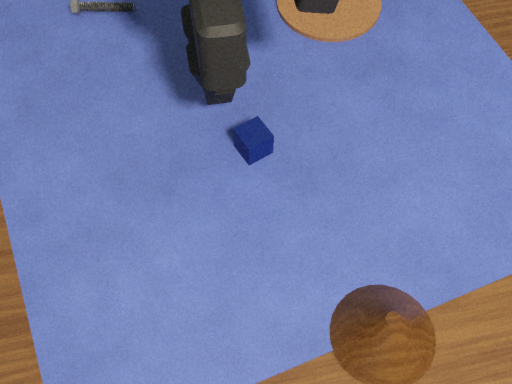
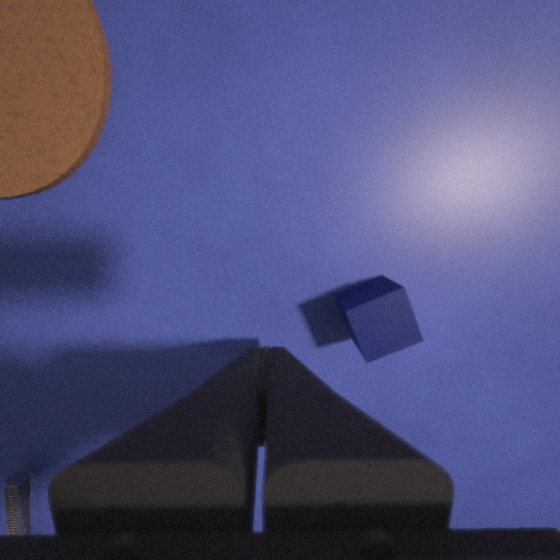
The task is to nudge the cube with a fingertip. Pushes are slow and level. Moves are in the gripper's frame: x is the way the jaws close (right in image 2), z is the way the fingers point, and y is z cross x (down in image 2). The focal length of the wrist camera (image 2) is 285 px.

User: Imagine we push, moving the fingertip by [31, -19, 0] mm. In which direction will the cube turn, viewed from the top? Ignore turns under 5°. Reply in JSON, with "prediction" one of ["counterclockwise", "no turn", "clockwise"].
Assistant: {"prediction": "clockwise"}

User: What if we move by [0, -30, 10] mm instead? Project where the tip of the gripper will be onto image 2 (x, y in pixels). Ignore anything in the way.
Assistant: [266, 282]

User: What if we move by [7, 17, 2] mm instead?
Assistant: [286, 405]

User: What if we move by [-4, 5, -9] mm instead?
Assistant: [253, 396]
